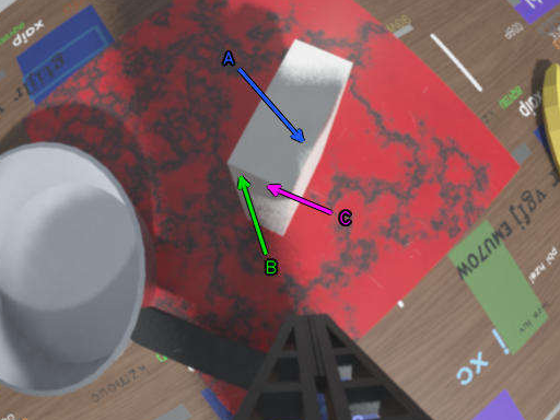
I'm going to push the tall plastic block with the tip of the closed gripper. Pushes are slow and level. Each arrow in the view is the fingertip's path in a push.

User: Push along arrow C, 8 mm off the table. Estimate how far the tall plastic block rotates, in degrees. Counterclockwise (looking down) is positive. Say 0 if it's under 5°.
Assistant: -47
